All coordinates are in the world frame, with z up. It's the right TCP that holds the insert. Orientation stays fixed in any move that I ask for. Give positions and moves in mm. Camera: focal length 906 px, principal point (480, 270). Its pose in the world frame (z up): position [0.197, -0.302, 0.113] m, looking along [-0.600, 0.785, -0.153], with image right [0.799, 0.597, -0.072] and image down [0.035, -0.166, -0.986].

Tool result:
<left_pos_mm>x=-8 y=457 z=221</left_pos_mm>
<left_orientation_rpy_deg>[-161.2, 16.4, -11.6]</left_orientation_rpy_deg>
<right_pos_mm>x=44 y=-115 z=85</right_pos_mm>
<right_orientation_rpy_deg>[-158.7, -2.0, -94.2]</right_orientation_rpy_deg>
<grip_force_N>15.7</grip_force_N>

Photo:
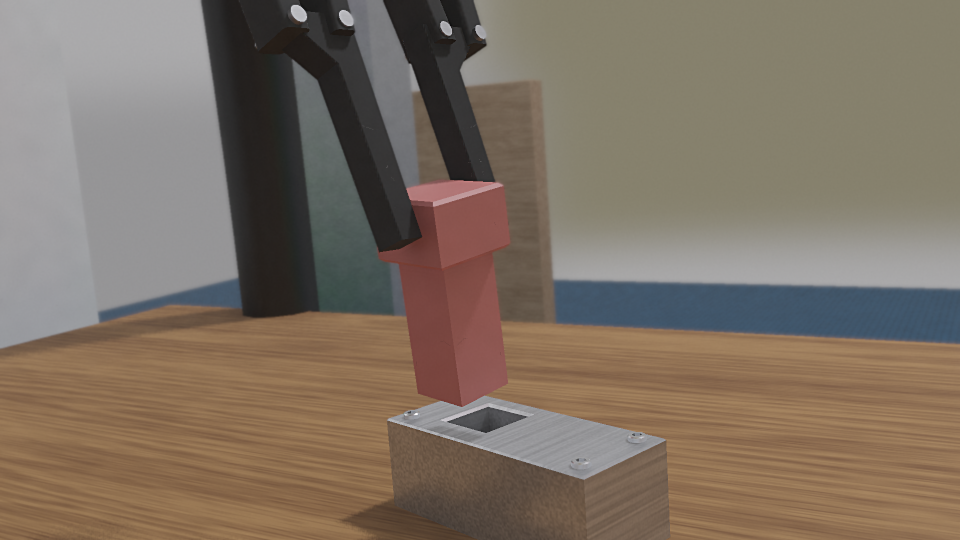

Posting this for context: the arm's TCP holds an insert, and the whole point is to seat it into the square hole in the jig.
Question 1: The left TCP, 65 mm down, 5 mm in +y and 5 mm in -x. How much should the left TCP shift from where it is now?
x=-5 y=5 z=-65
